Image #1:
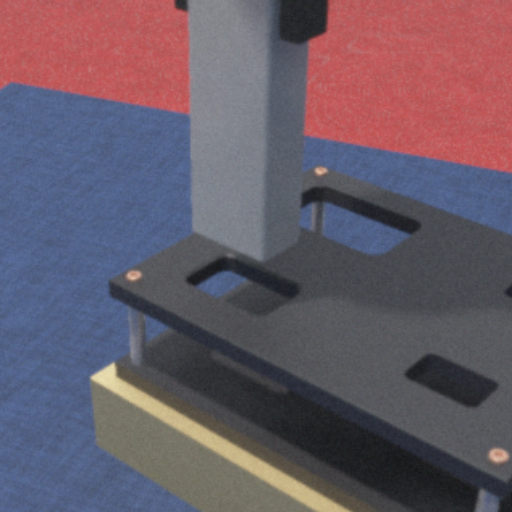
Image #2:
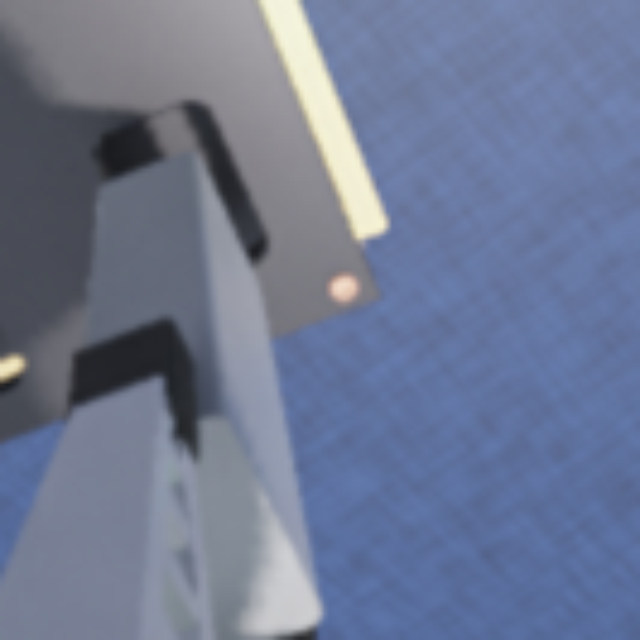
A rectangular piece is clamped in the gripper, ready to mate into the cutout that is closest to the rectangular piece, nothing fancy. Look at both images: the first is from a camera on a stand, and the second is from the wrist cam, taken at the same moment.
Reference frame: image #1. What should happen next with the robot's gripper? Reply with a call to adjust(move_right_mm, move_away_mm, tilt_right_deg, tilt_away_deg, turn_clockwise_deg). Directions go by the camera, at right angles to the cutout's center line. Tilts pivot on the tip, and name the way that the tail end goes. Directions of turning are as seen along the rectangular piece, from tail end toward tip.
adjust(-0.6, -0.6, 0, 0, 0)
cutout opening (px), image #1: (242, 283)
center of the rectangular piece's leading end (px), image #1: (245, 234)
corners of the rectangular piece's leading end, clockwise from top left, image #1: (189, 229), (227, 208), (301, 239), (263, 262)
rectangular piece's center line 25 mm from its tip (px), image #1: (246, 153)
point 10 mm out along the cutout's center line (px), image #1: (242, 253)
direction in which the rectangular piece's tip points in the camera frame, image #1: [0.01, 0.79, 0.61]
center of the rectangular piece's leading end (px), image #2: (180, 243)
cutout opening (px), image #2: (182, 200)
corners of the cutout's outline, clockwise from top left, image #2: (89, 144), (202, 98), (272, 255), (164, 297)
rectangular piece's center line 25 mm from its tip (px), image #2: (185, 322)
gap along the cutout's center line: 15.9 mm
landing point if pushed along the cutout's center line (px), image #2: (178, 202)
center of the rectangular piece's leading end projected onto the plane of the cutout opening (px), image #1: (244, 282)
